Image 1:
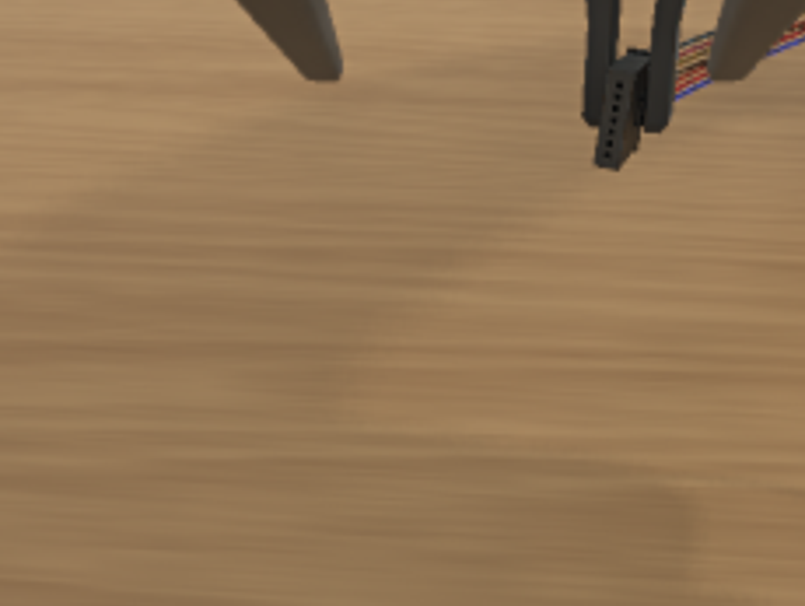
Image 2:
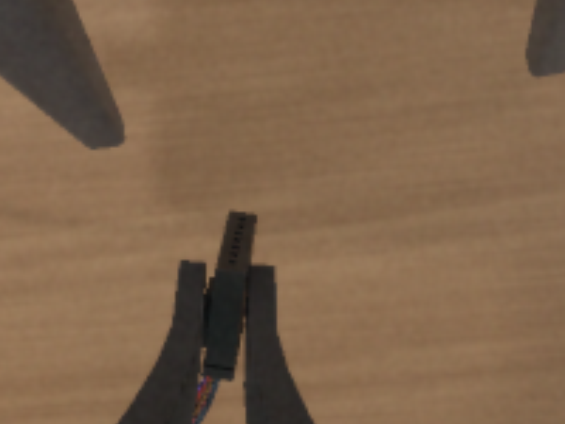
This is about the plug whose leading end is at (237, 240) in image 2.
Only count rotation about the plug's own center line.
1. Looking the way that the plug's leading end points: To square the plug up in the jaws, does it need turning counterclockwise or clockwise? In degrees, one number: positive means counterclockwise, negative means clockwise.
-5
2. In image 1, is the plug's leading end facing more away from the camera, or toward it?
toward
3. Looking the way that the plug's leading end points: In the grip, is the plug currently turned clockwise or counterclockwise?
counterclockwise
